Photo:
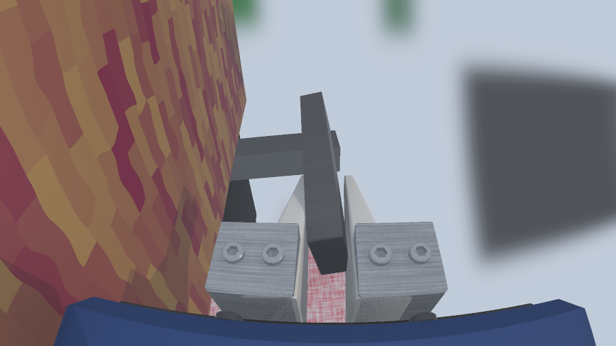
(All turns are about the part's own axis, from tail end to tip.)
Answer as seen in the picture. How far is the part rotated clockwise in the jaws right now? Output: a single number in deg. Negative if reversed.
-10
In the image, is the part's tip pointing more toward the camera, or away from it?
away
